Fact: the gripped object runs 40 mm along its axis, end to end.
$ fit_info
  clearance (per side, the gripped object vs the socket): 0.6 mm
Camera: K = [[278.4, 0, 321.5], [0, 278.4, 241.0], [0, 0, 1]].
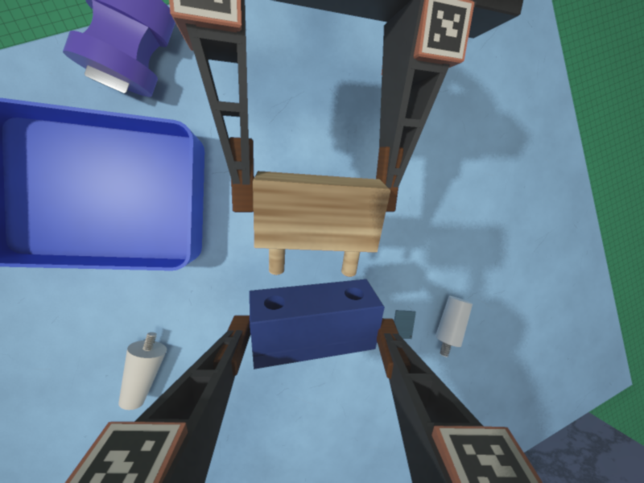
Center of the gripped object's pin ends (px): (313, 272)
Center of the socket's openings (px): (315, 297)
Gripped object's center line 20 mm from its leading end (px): (317, 230)
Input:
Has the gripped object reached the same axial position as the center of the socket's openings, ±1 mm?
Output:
Yes
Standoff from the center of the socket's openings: 0.8 mm
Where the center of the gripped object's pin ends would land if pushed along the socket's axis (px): (313, 273)
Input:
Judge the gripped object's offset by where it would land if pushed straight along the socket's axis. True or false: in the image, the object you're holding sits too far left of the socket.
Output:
True
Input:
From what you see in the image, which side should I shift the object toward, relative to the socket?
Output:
The right
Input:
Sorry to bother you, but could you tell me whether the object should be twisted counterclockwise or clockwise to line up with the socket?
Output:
Counterclockwise
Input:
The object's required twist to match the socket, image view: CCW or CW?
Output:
CCW
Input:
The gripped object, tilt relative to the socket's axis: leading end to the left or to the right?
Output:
Left
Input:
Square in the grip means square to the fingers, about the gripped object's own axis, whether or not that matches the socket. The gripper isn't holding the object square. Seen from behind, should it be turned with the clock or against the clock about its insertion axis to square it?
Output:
It should be turned against the clock.
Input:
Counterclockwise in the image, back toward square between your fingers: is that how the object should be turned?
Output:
Yes
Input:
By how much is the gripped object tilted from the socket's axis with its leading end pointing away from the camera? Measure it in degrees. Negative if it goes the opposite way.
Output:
-1
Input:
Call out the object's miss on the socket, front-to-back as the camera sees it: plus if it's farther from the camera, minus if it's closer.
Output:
+15.7 mm
